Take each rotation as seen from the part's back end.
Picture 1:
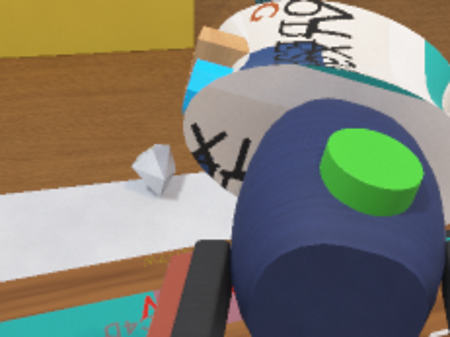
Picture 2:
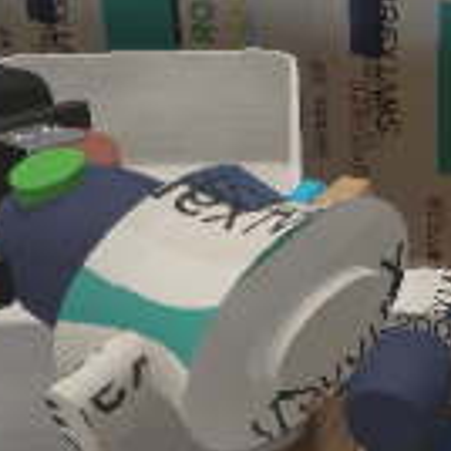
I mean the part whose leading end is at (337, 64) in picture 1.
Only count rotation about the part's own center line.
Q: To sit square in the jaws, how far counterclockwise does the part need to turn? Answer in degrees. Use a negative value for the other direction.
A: +17.5
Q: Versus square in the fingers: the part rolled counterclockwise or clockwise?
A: clockwise
